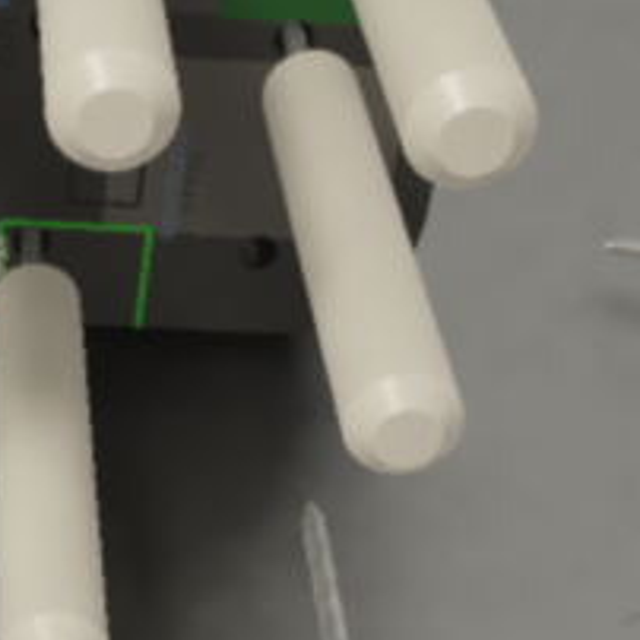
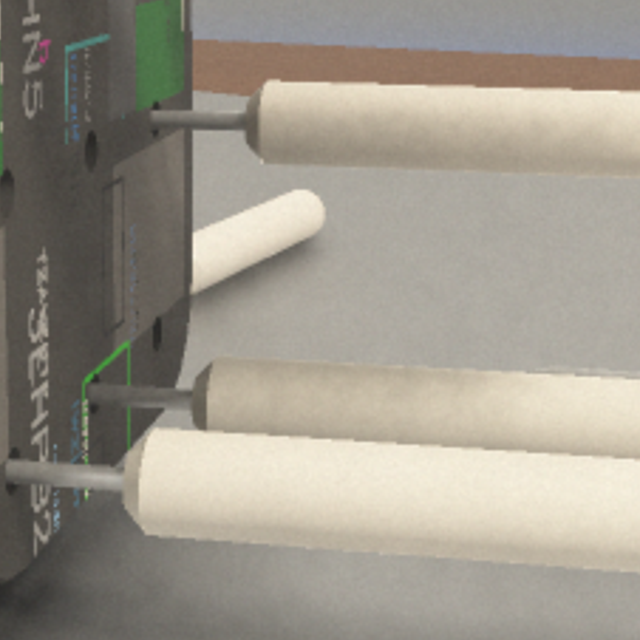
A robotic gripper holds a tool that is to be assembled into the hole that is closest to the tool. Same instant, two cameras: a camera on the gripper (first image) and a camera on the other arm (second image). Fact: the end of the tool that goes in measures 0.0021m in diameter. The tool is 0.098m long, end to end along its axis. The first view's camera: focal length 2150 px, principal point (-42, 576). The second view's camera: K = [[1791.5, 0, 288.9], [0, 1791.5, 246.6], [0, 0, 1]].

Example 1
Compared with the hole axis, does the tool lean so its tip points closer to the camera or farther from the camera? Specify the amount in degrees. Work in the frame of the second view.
Hard to tell from this view: probably between 31° closer and 7° farther. I'd look again from closer, or from another side.
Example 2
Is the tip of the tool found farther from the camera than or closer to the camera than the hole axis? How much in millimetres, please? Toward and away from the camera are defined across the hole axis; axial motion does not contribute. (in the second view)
Farther, 1 mm
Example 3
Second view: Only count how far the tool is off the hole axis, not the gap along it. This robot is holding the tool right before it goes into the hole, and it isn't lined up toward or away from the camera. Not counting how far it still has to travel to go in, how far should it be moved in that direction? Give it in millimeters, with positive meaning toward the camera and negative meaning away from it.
+1 mm
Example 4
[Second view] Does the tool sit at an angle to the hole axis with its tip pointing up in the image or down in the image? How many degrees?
Can't tell exactly from this view: somewhere between 8° up and 30° down. I'd look again from closer, or from another side.
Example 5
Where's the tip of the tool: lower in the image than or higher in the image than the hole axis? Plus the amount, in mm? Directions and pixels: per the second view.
Lower, 2 mm
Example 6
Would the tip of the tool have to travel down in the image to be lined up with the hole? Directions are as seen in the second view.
No
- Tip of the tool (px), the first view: (309, 500)
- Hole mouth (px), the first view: (259, 252)
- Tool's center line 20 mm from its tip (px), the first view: (334, 637)
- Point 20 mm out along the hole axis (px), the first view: (280, 350)
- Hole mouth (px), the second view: (157, 334)
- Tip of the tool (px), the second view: (526, 373)
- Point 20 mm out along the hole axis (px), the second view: (325, 343)
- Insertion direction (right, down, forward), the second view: [-0.98, -0.05, 0.18]
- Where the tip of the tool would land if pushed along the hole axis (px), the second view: (158, 352)
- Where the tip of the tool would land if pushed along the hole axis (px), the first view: (260, 270)
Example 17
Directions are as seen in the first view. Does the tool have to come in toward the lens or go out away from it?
in
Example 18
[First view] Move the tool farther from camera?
No
